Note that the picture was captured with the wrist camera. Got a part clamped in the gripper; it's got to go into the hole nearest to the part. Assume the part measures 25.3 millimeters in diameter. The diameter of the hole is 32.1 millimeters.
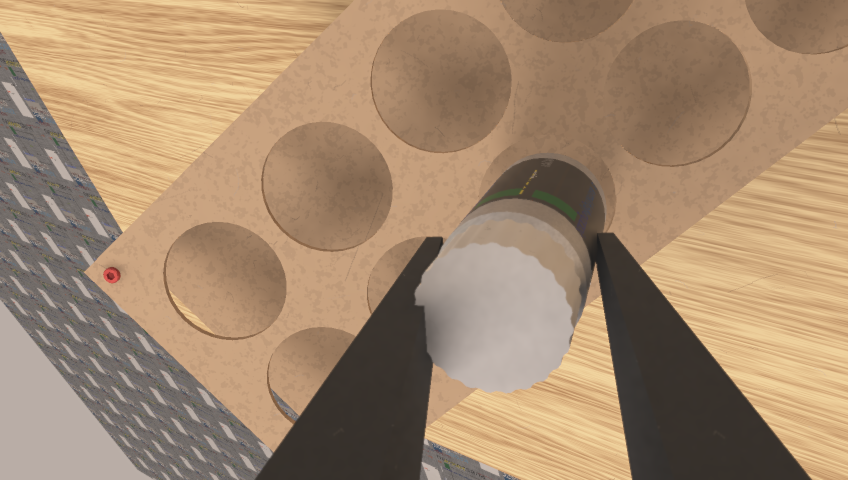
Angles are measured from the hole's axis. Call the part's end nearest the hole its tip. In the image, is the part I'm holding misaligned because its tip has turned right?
Yes
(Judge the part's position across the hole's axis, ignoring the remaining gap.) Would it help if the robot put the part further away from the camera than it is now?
Yes
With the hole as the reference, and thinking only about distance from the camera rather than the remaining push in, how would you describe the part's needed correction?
Further from the camera
